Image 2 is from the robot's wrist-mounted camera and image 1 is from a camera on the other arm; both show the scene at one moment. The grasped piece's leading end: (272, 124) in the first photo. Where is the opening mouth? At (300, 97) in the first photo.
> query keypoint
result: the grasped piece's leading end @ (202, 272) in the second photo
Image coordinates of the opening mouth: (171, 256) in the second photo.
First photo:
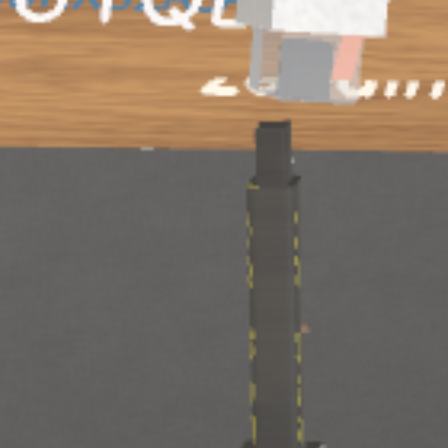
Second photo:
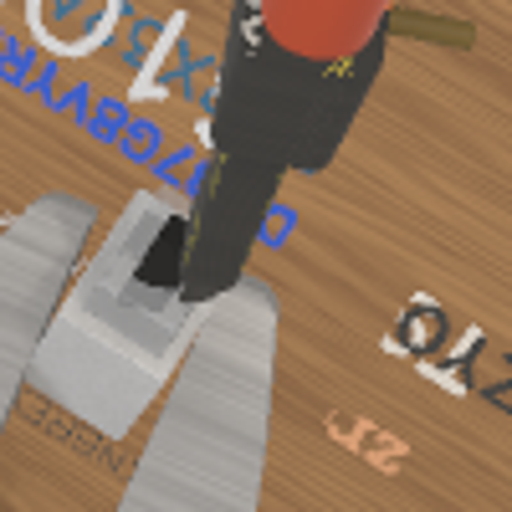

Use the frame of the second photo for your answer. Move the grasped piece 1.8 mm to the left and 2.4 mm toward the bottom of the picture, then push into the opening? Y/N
No. That move goes the wrong way. Swing the grasped piece's back end 5° to the right and 3° toward the bottom of the picture, pivoting on its tip. Roll it 20° clockwise, as seen from its back end. Move the grasped piece 1.8 mm to the left and 2.4 mm toward the top of the picture. Then push it straight in.
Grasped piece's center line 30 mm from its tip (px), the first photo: (279, 426)
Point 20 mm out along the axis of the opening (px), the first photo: (283, 299)
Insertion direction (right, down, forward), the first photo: [0.06, -0.99, -0.13]
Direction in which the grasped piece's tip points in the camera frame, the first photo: [-0.04, -0.99, -0.14]
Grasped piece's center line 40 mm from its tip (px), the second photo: (301, 28)
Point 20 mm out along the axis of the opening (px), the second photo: (236, 160)
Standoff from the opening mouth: 2.7 mm
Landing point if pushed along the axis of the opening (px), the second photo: (194, 284)
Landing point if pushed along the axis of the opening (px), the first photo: (275, 96)
